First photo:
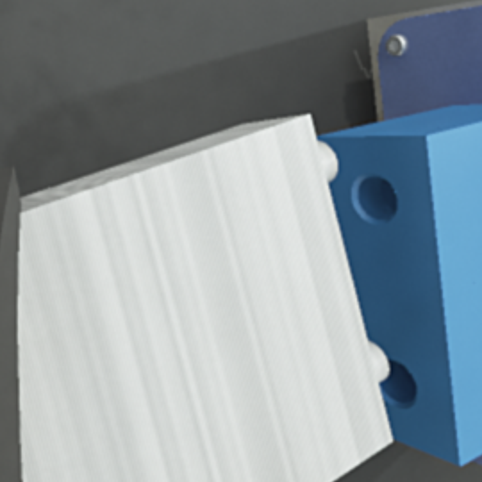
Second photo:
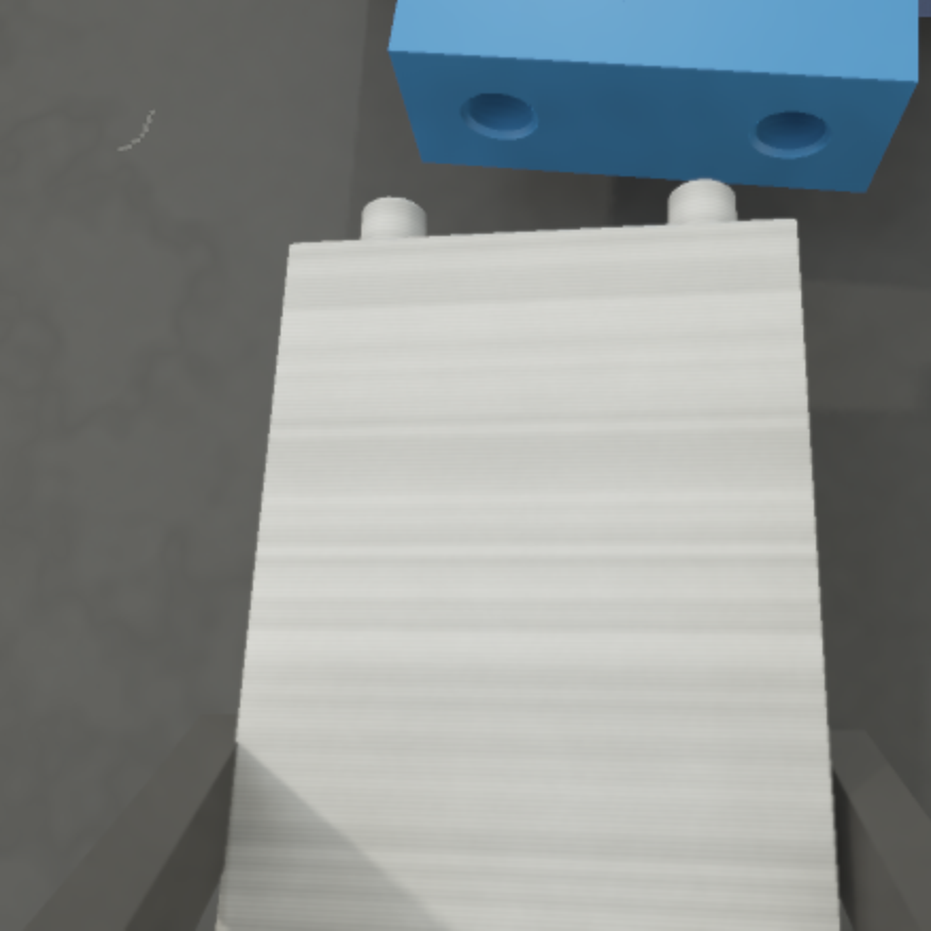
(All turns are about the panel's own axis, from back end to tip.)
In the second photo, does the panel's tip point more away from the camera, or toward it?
away
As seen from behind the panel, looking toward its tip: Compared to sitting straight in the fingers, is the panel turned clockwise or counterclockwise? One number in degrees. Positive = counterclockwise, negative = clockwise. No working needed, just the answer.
+8
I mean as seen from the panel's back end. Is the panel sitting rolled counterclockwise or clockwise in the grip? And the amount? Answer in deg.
counterclockwise, 8°
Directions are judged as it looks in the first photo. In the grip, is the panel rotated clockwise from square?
no
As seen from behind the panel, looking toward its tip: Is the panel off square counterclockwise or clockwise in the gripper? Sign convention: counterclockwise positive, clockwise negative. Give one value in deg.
+8
